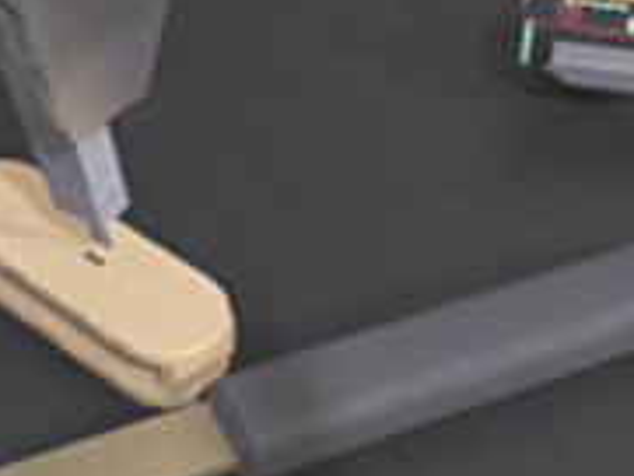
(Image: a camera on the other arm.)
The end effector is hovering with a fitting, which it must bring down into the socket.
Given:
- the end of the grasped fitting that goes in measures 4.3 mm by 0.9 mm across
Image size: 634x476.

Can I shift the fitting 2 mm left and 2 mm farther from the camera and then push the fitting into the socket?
Not yet. That move goes the wrong way. Tilt the fitting's tail end 9° right and 8° farther from the camera, pivoting on its tip. Twist it 7° clockwise, as seen from its tail end. Move the fitting 2 mm left and 2 mm closer to the camera. Then push it straight in.
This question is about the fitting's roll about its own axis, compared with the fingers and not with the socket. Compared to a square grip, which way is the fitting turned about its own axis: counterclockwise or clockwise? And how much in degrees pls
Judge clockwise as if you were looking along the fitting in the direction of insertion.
Can't tell exactly from this view: somewhere between 8° clockwise and 36° counterclockwise. A closer look or another angle would help.
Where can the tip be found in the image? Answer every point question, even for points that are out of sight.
x=103, y=242
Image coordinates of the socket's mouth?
x=94, y=259
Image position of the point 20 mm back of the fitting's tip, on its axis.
x=77, y=163
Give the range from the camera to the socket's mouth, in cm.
26.2 cm
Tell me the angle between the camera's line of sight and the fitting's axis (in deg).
39°
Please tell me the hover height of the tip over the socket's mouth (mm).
2 mm
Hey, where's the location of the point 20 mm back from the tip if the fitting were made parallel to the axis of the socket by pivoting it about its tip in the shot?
x=97, y=148
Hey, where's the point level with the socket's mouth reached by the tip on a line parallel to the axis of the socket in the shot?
x=103, y=249
